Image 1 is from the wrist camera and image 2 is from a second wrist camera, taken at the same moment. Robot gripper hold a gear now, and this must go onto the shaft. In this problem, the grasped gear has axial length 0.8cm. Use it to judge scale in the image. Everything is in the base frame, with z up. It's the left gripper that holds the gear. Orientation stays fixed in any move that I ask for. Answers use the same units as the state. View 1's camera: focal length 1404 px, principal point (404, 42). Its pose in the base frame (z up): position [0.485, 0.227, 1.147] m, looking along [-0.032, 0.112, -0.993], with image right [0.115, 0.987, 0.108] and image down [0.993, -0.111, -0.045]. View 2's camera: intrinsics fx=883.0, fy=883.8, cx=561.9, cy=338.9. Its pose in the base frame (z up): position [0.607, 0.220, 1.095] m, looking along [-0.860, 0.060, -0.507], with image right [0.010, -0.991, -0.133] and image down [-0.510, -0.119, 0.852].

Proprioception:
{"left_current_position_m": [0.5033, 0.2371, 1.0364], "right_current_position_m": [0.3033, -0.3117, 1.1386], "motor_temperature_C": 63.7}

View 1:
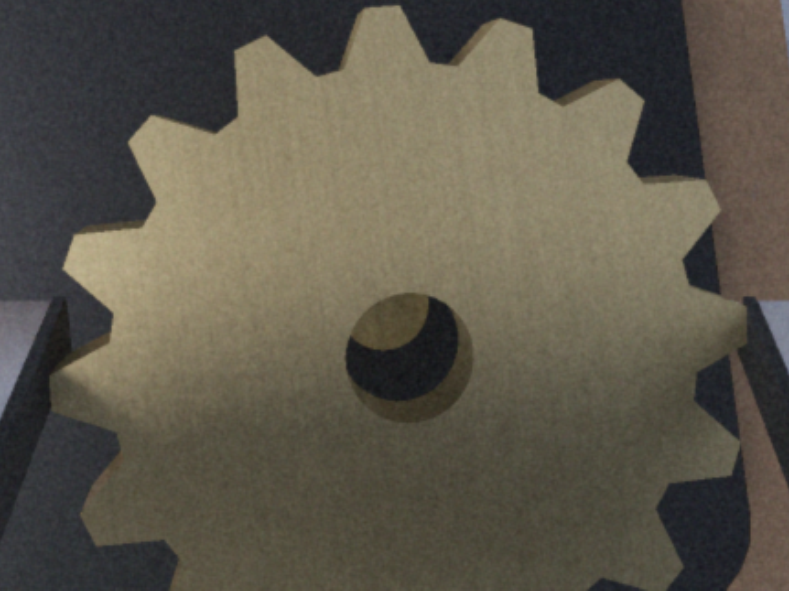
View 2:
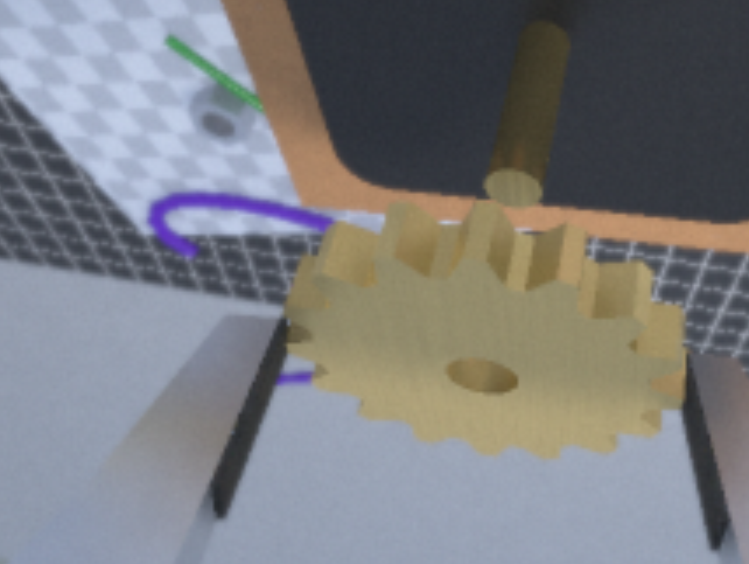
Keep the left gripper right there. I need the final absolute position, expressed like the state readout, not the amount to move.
[0.5033, 0.2371, 1.0364]

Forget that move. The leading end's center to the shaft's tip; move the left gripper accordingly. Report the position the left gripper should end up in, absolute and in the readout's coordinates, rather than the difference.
[0.5039, 0.2380, 1.0129]
